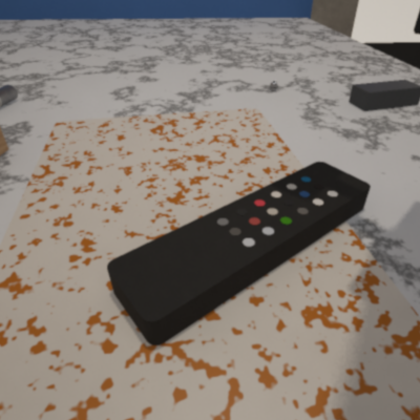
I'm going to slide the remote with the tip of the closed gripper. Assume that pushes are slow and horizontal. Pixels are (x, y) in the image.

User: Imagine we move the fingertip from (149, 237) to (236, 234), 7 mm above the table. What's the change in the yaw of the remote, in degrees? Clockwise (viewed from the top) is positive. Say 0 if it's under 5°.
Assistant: -8
